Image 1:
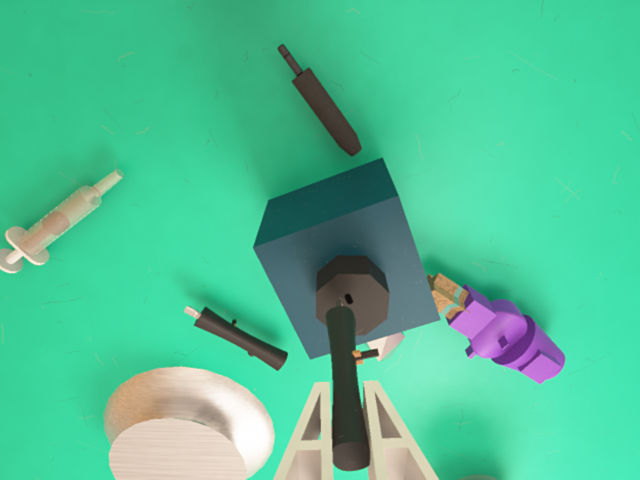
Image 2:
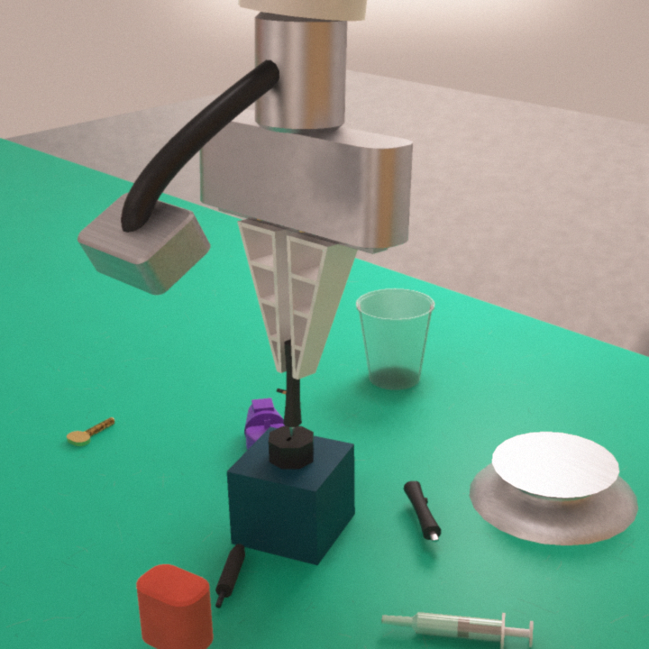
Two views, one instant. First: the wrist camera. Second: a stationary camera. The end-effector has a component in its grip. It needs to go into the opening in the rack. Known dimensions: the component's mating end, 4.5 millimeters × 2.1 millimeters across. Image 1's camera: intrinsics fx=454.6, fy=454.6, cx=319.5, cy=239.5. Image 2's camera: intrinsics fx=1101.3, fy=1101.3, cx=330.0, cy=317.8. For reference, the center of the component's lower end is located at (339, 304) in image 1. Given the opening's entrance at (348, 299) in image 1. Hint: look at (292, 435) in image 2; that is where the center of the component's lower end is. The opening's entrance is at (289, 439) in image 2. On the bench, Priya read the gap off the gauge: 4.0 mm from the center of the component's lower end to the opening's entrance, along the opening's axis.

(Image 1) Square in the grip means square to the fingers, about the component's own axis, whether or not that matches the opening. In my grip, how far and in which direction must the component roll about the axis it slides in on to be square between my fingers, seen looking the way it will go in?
14° clockwise
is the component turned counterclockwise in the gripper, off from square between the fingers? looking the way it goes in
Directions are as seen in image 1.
yes
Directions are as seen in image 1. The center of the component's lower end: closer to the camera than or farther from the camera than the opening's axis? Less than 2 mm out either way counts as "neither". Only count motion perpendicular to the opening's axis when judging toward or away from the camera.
neither
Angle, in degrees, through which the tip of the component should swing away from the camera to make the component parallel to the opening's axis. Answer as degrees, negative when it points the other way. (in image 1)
5
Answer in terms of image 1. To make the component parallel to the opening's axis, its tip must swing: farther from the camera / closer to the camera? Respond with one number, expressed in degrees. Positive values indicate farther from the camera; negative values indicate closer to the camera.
5
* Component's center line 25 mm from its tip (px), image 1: (343, 353)
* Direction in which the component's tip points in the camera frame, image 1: [-0.01, -0.50, 0.86]
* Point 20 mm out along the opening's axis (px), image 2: (287, 410)
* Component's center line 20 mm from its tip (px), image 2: (292, 405)
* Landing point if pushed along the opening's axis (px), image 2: (292, 441)
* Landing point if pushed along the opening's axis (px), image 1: (339, 298)
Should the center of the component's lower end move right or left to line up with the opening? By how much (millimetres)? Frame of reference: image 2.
2.1 mm left
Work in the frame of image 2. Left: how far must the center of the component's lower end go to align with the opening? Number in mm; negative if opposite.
2.1
